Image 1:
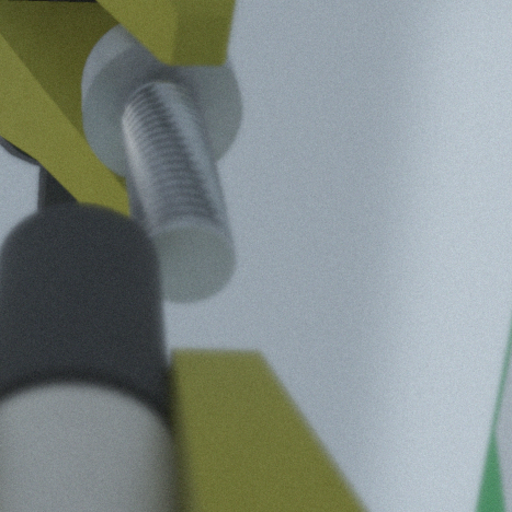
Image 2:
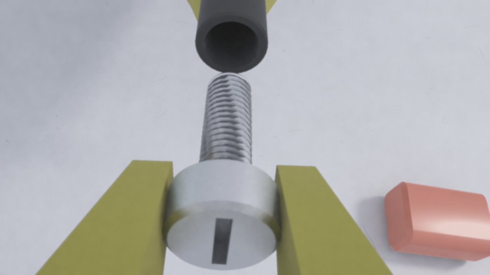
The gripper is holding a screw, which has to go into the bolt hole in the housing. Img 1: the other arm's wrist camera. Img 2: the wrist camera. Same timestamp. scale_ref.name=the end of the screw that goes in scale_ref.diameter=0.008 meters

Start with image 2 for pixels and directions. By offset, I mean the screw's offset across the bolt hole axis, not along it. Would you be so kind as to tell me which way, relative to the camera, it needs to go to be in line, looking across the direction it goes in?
Toward the camera

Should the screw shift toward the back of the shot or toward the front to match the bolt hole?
Toward the front

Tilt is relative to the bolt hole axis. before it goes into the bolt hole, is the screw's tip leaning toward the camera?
no
